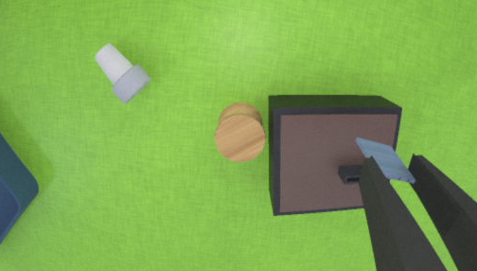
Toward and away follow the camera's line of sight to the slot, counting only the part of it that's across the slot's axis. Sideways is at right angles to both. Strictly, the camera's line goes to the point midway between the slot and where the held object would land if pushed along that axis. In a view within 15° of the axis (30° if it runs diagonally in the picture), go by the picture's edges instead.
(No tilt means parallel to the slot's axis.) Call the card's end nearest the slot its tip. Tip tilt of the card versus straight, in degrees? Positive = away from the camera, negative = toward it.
-7°
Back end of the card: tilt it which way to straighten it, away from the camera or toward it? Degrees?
Toward the camera, 7°
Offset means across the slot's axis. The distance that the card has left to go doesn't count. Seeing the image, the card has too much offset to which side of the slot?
The right
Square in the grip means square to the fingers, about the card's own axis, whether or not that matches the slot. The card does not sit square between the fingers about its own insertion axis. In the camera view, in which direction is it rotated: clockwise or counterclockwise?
Clockwise
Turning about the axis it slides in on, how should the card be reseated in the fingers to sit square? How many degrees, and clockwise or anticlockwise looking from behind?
16 degrees anticlockwise
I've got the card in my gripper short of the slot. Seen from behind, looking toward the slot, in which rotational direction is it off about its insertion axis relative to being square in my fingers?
Clockwise
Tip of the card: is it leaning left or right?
Right.
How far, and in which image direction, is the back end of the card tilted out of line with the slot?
7° to the left
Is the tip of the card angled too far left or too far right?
Too far right
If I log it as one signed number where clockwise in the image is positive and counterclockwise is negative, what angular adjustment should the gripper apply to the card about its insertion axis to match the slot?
-16°
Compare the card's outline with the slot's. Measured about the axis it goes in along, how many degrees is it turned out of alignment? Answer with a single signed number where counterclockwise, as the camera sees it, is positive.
-16 degrees
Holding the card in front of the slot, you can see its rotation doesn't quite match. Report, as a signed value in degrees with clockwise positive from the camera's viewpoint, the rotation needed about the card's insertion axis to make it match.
-16 degrees
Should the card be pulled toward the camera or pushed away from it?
pushed
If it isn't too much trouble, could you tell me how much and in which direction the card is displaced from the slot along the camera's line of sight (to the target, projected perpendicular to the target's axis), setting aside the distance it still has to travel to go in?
18.6 mm toward the camera
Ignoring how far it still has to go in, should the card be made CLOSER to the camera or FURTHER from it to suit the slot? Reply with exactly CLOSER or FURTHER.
FURTHER
